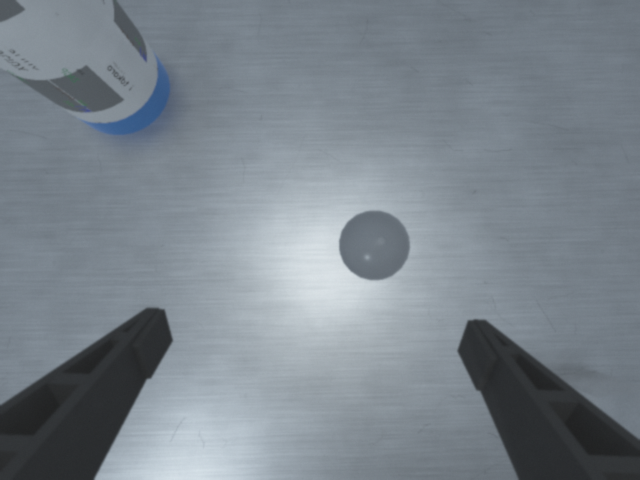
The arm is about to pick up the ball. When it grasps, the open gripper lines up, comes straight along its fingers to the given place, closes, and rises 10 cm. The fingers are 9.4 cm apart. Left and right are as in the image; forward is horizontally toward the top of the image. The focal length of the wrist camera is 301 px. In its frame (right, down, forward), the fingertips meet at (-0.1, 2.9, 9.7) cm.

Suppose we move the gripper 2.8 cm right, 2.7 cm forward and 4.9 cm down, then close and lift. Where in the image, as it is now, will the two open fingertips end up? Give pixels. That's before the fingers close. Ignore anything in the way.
(278, 253) and (468, 260)

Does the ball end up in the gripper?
No.

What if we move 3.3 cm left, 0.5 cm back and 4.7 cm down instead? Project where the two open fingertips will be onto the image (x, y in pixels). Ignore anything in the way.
(146, 319) and (345, 326)
